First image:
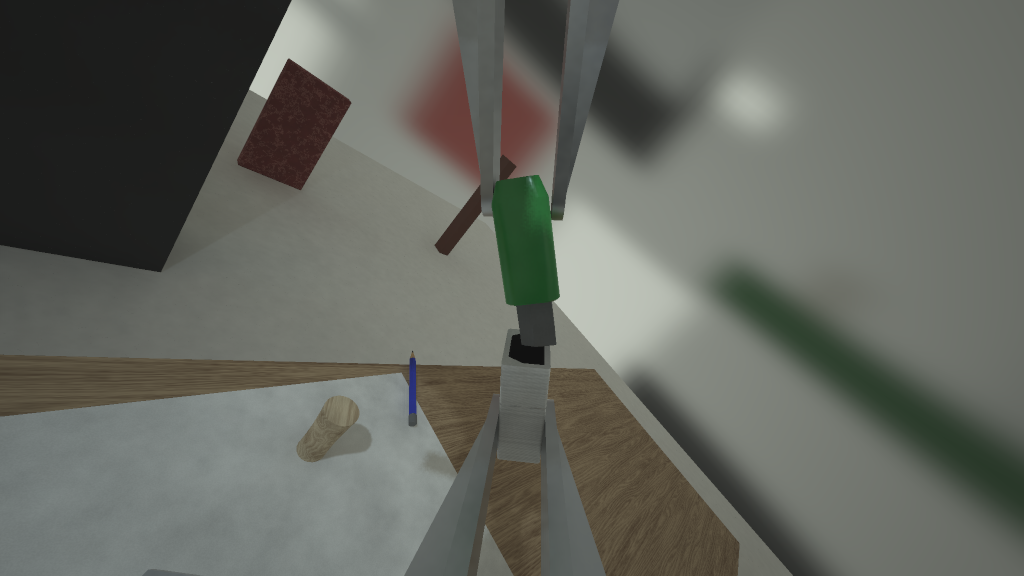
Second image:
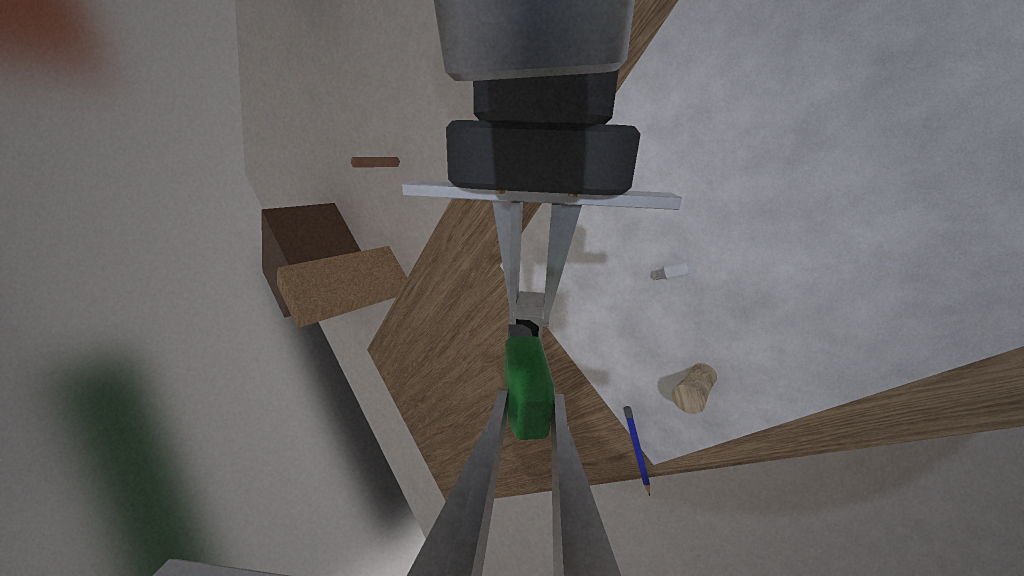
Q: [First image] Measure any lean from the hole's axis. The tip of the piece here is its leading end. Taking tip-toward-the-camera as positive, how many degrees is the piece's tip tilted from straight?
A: 9 degrees
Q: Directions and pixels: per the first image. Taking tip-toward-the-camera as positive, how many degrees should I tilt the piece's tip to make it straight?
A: -9 degrees
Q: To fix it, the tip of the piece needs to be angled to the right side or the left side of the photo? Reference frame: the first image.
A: It needs to be angled to the left side.
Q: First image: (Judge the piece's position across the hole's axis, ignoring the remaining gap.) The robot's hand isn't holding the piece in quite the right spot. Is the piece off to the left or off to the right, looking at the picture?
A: It's off to the right.
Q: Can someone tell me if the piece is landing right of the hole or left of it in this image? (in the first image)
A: It's landing right of it.
